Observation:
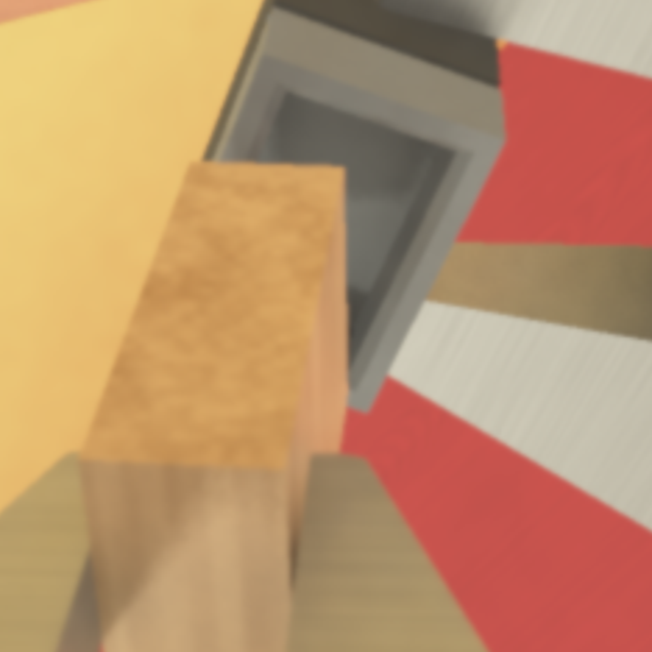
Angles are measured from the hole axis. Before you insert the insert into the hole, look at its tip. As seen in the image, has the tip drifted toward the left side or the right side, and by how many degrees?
The right side, 3 degrees

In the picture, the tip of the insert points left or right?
right

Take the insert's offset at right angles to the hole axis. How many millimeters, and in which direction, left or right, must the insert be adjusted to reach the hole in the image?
3 mm, right

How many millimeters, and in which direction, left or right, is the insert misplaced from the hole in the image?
3 mm, left

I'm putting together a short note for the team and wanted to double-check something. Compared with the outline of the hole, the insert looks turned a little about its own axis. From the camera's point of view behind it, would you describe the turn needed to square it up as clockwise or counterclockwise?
Clockwise

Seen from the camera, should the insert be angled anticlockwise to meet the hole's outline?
No

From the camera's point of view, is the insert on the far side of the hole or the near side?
The near side

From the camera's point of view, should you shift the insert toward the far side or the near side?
The far side
